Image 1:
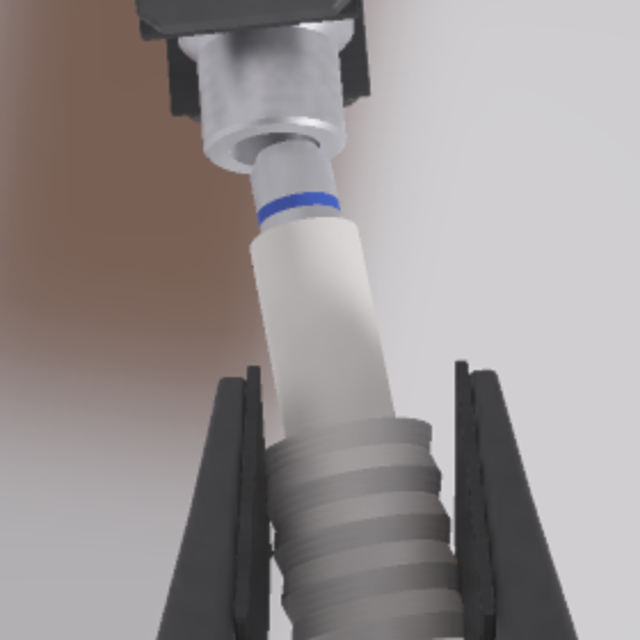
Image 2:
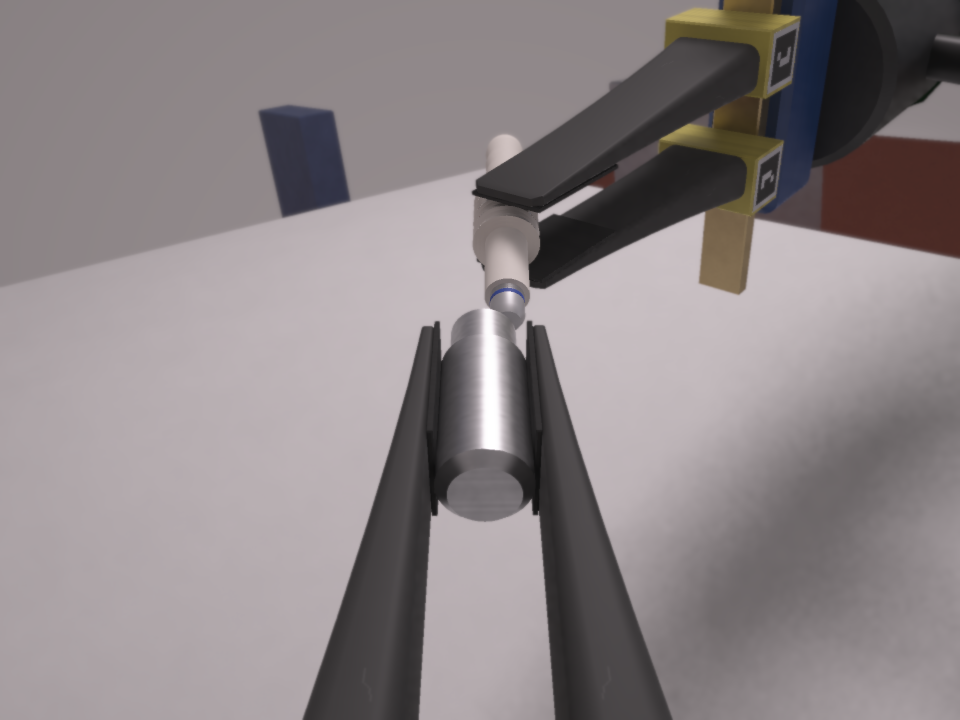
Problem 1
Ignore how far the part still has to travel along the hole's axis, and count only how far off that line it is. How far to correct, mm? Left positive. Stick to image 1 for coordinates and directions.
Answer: 1 mm
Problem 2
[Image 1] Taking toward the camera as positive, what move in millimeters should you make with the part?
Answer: -5 mm
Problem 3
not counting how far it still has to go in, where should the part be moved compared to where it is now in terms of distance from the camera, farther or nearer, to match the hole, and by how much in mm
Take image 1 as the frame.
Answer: farther, 5 mm
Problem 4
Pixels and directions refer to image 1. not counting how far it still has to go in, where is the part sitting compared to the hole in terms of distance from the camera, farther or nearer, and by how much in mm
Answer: nearer, 5 mm
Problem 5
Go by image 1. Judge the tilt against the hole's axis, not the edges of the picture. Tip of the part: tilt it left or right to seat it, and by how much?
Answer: Right by 6°
